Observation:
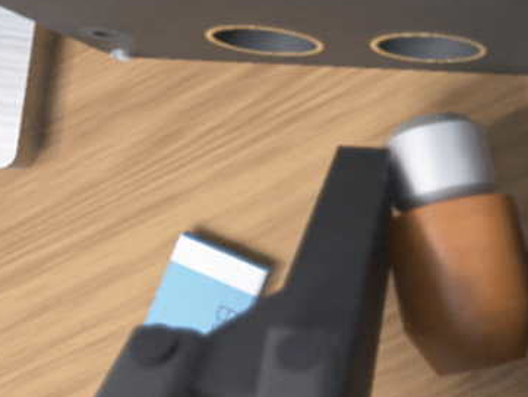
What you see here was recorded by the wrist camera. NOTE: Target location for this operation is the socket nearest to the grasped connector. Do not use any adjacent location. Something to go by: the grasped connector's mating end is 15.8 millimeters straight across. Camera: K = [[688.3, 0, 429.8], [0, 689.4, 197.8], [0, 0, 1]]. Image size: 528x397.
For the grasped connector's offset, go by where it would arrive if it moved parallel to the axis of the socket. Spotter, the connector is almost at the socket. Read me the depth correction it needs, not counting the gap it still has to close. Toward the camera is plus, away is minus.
-3 mm

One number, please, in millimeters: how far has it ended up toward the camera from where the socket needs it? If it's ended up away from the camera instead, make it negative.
+3 mm

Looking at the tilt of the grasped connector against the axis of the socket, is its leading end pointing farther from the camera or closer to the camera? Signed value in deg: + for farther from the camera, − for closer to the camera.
10.5

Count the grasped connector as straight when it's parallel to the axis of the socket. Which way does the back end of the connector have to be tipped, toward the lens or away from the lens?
Away from the lens

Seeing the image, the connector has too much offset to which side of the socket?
The right

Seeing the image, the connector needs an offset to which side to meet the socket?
The left

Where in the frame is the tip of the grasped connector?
(429,125)

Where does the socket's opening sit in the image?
(428,48)

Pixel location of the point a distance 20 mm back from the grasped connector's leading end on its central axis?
(457,252)

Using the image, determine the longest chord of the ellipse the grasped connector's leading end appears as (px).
72

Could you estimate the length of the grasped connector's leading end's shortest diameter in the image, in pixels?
21

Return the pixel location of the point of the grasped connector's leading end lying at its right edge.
(464,118)

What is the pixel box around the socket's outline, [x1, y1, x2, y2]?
[375, 35, 480, 60]

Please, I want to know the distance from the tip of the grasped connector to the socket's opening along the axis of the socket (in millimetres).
12

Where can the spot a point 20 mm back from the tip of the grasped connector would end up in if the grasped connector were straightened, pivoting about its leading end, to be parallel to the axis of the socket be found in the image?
(422,255)

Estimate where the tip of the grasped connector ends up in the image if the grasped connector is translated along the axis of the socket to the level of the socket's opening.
(434,45)
